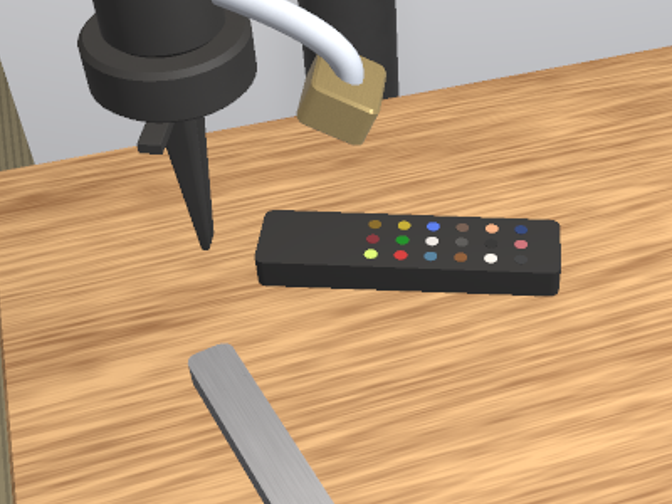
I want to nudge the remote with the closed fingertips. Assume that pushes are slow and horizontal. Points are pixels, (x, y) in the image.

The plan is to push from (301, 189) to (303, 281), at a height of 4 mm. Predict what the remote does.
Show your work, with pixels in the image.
In the image, it goes mostly down.
The center of mass is at (410, 252). Projected to the push's height, it's at (410, 258).
The push's line passes left of the center of mass.
Pushing down, left of the center of mass, turns it counterclockwise.
Answer: It slides, and turns counterclockwise by about 30° (seen from above).
